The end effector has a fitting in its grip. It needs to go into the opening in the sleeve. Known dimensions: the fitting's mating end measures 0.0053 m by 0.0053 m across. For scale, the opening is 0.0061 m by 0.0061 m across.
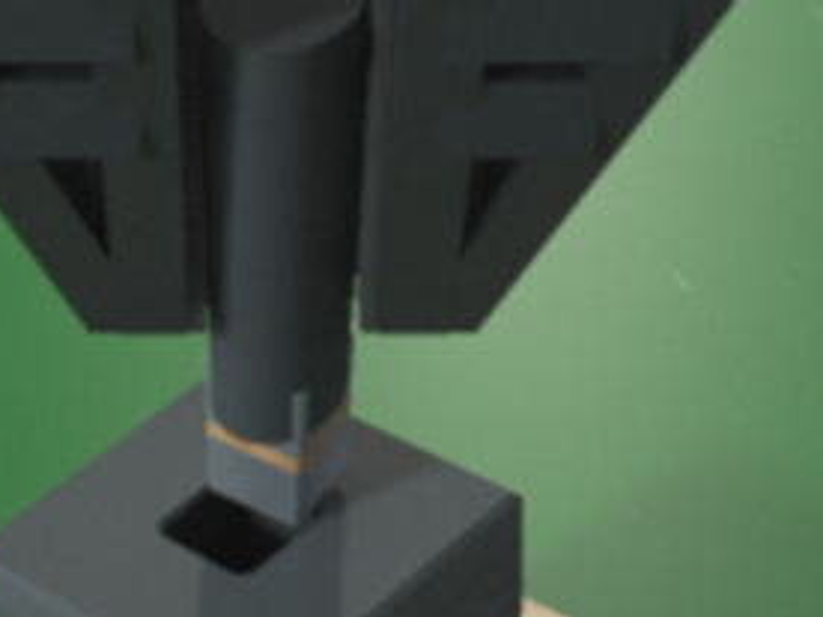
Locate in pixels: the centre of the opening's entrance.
(240, 519)
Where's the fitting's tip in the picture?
(278, 475)
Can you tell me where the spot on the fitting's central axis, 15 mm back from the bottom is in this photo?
(282, 244)
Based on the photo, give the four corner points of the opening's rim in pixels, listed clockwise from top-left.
(155, 528), (237, 466), (325, 510), (243, 575)
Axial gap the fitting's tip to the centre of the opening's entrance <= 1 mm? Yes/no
yes
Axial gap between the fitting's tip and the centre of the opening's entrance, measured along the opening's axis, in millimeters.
1 mm
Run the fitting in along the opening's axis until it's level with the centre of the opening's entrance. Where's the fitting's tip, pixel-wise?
(279, 487)
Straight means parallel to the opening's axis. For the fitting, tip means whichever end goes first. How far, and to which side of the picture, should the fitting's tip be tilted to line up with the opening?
5° to the right
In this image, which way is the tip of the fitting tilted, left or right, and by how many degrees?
Left, 5 degrees
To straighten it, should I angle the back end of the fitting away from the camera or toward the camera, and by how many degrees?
Away from the camera, 11 degrees
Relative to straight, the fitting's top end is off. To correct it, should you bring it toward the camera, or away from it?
away
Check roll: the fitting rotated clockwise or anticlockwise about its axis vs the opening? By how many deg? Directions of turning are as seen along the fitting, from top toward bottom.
11° anticlockwise
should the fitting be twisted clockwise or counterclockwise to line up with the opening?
clockwise
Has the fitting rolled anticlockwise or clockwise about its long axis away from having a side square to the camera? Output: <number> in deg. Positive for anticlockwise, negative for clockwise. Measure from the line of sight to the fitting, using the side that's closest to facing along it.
-30
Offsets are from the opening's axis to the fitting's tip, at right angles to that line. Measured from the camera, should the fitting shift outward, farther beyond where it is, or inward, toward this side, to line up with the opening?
Inward
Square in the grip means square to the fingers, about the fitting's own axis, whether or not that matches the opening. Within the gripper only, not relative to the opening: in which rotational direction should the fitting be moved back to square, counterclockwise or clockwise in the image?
Counterclockwise
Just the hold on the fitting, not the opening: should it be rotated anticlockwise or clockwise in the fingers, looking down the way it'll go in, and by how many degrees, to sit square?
Anticlockwise, 31°
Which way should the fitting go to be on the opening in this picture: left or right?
left
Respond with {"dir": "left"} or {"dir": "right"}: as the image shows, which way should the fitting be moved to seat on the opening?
{"dir": "left"}
